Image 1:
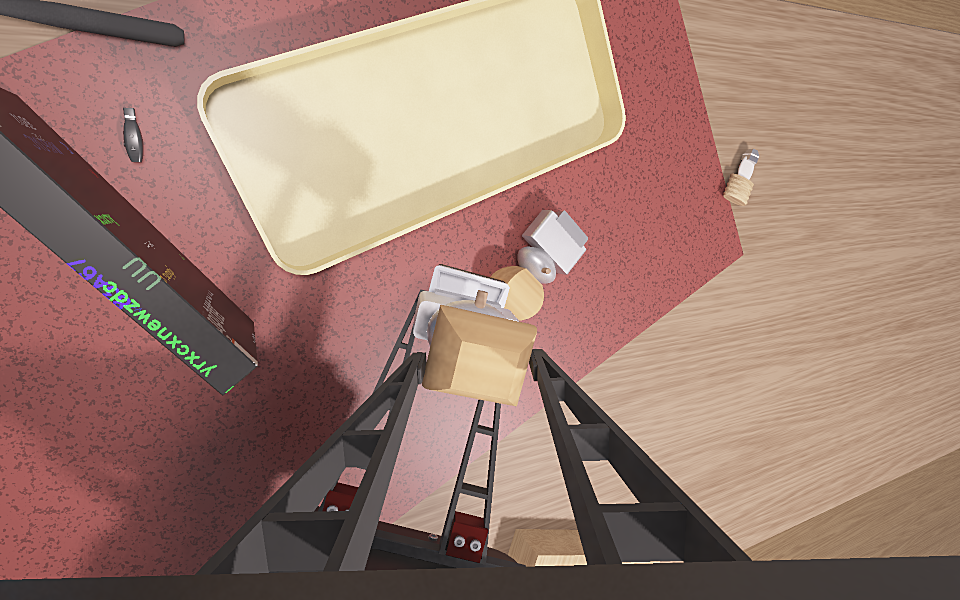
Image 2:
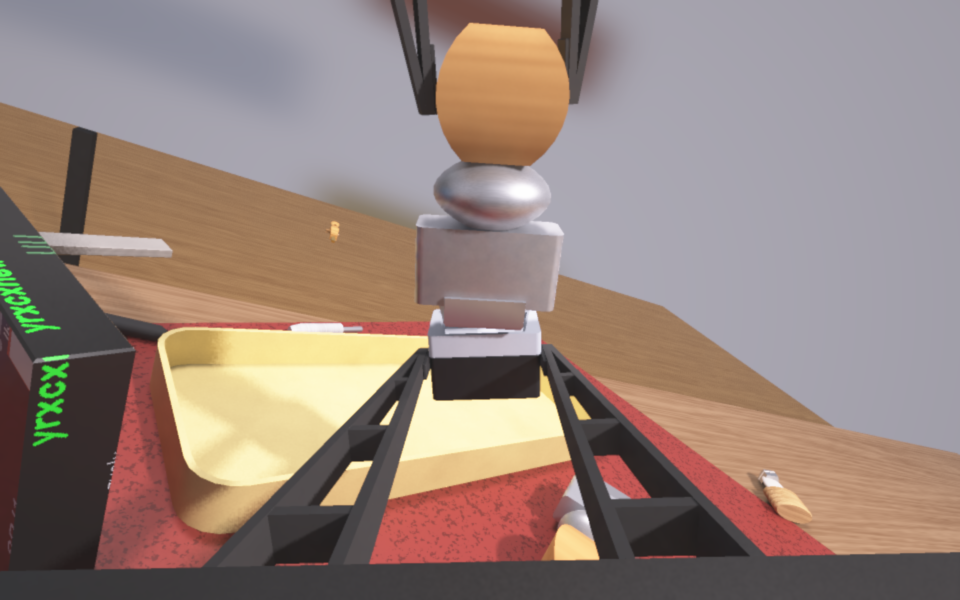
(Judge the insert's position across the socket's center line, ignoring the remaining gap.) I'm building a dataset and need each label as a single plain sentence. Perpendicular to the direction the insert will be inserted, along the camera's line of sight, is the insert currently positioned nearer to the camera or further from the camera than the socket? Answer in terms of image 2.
It is positioned nearer to the camera.
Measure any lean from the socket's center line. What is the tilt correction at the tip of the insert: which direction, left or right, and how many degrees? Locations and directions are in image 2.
Right, 6°
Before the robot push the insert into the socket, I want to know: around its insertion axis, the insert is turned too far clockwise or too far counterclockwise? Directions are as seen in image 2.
Too far counterclockwise
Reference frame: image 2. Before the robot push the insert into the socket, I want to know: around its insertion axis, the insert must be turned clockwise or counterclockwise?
Clockwise
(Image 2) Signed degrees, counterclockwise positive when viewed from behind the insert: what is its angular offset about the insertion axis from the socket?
+2
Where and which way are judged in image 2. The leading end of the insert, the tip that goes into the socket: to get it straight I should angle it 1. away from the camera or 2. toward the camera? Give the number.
2
